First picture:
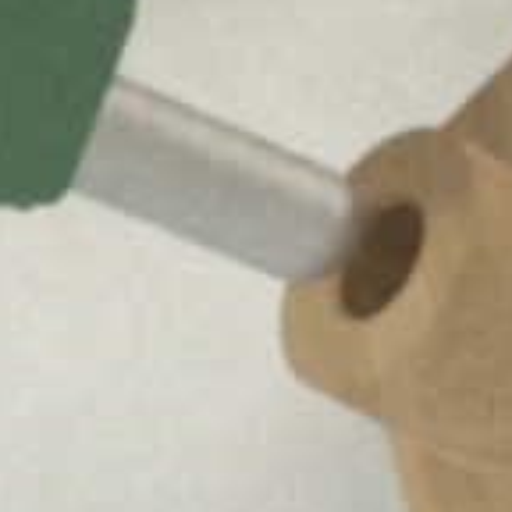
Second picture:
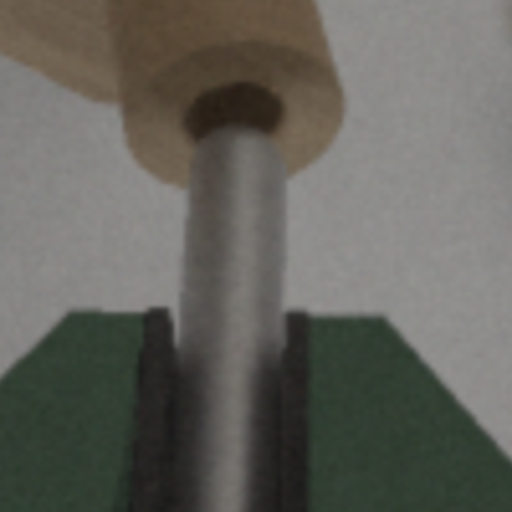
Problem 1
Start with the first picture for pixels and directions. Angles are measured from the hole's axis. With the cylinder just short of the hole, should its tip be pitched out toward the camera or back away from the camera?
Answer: Back away from the camera
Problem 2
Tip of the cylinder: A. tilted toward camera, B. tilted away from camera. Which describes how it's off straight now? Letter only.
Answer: A
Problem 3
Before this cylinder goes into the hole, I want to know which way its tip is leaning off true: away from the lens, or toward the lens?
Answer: Toward the lens
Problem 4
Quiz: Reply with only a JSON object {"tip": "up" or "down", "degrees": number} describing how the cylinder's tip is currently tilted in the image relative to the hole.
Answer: {"tip": "up", "degrees": 4}
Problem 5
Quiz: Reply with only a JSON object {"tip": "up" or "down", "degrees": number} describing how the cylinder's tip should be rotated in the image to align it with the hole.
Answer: {"tip": "down", "degrees": 4}
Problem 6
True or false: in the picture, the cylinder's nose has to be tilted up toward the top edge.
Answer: False
